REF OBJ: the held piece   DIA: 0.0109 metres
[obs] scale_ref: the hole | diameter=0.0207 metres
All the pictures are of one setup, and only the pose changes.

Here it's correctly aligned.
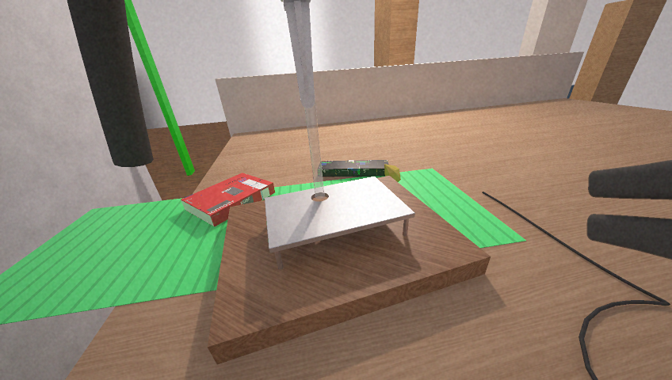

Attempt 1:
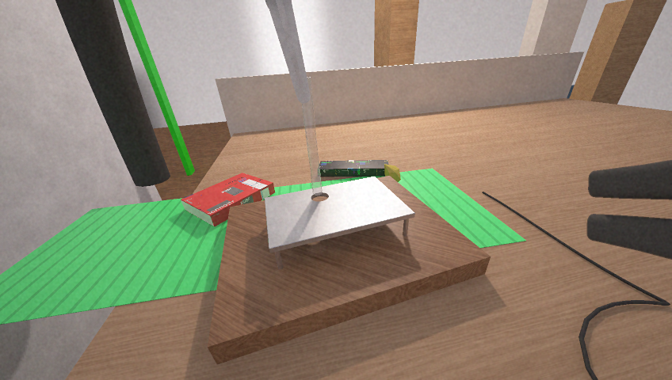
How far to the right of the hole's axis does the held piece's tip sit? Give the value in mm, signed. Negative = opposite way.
-2
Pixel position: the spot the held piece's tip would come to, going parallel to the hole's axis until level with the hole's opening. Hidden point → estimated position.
(318, 196)
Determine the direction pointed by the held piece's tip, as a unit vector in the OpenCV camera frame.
[0.06, 0.88, 0.47]

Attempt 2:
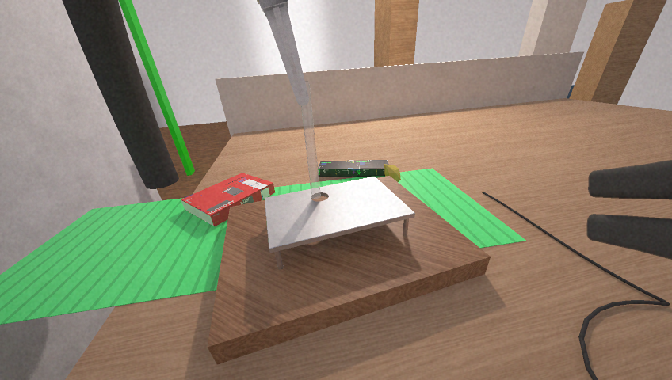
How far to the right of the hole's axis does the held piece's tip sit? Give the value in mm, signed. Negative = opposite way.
-4
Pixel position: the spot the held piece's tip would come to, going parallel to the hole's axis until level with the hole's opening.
(316, 199)
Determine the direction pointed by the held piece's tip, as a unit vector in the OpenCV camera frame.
[0.08, 0.95, 0.29]

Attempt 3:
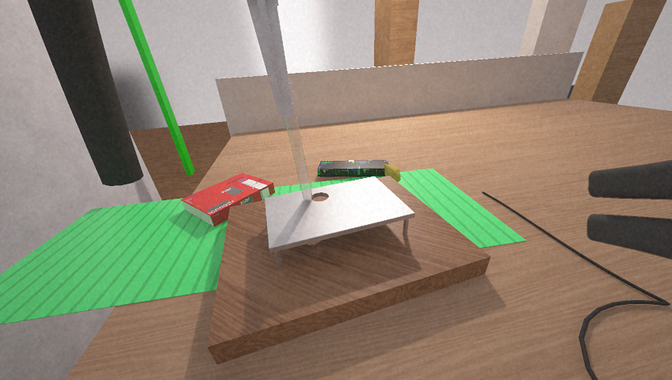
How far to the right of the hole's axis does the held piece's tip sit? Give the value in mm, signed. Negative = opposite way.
-14
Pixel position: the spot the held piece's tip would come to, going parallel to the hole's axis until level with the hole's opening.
(308, 199)
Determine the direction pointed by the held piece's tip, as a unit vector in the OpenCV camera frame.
[0.08, 0.74, 0.67]

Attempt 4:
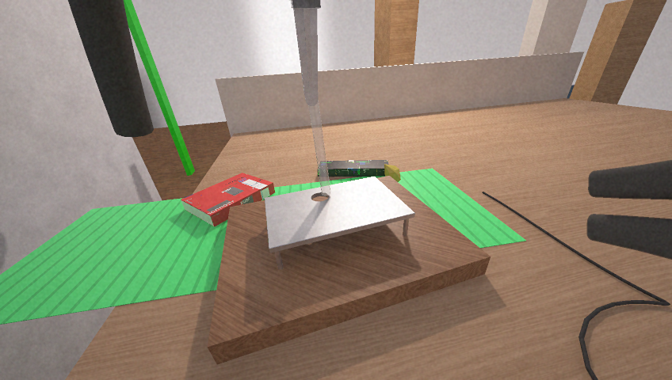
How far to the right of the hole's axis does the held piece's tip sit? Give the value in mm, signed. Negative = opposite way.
8
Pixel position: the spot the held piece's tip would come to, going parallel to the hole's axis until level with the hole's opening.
(326, 195)
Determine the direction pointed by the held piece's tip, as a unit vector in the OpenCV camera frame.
[0.12, 0.95, 0.30]

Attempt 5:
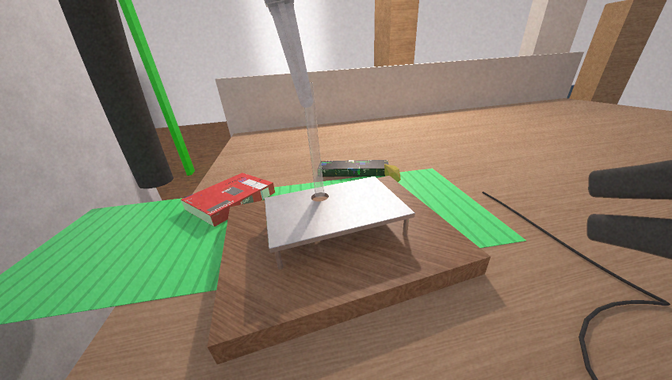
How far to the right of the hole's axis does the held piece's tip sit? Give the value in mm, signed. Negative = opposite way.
0
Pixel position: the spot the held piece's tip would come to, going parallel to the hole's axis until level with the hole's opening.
(319, 195)
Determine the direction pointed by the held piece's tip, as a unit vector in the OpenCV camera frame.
[0.07, 0.88, 0.47]

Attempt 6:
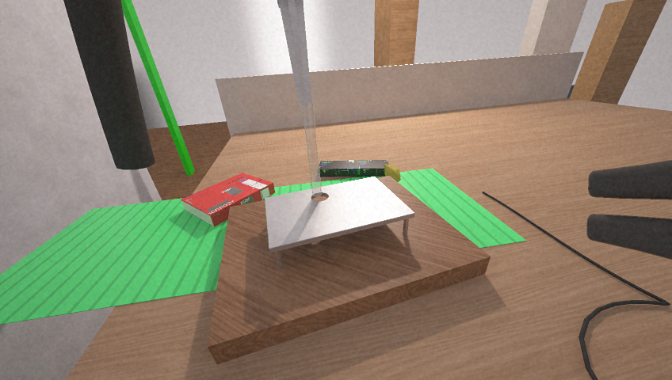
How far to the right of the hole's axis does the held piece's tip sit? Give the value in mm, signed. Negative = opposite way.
-3
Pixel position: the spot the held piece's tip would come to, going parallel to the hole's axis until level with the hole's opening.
(317, 196)
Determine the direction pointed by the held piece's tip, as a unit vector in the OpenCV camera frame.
[0.06, 0.88, 0.47]

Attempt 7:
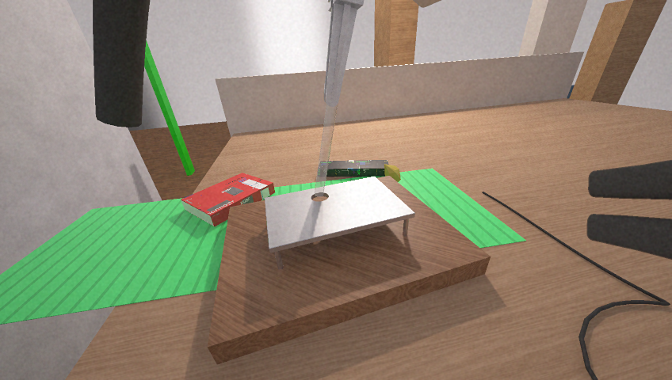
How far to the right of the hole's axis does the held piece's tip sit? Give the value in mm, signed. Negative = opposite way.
-1
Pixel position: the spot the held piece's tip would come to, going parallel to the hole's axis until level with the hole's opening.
(318, 195)
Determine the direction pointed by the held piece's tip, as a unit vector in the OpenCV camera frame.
[-0.16, 0.89, 0.43]
